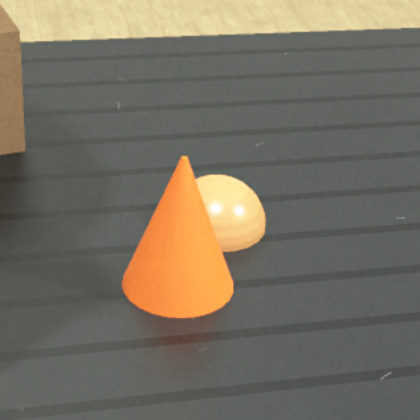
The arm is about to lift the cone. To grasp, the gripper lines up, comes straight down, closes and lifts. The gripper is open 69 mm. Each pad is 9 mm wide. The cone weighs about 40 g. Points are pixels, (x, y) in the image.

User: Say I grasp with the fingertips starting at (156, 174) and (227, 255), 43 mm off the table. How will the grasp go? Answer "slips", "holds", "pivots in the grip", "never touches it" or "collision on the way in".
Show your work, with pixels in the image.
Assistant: Way in: clear.
The fingers overlap it by 22 mm from their tips.
Width at the pads: 18 mm
Once gripped, the pads press on it about 20° from head-on.
Weight: about 40 g
Center of mass: (179, 252), 0 mm horizontally from the middle of where it's gripped
The pads can hold that.
Answer: holds
